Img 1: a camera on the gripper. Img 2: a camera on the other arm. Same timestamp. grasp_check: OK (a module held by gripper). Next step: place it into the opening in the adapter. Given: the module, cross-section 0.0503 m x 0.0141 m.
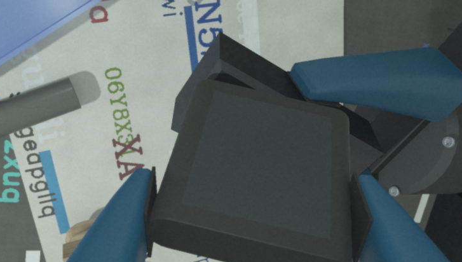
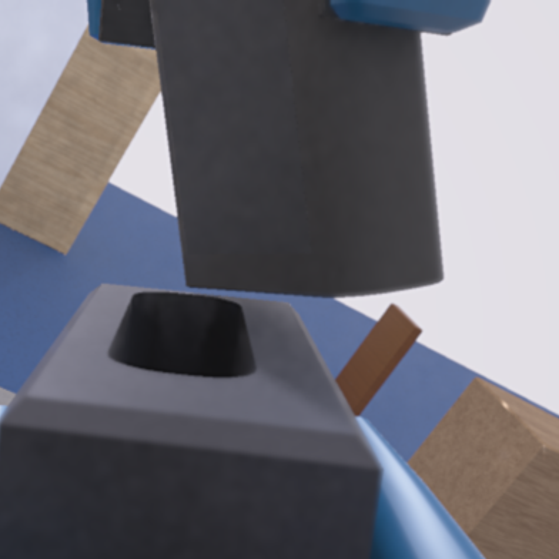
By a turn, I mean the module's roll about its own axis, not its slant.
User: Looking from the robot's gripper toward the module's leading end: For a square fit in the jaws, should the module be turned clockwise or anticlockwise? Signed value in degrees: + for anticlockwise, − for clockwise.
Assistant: 6
